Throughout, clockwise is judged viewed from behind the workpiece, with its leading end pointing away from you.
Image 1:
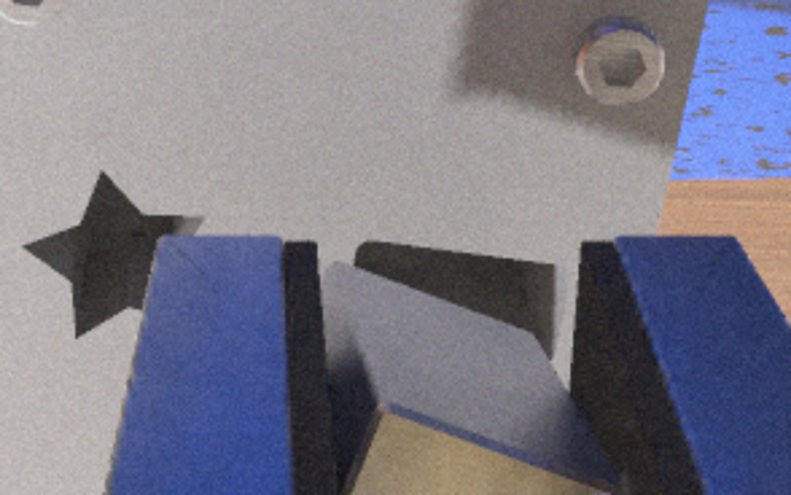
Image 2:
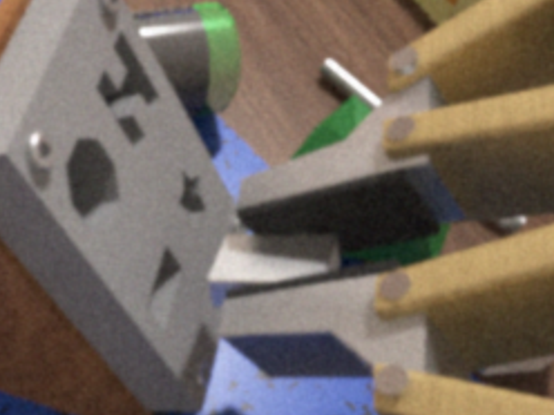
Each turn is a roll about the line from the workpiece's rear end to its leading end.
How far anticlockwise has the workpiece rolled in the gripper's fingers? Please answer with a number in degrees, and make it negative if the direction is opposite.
-22
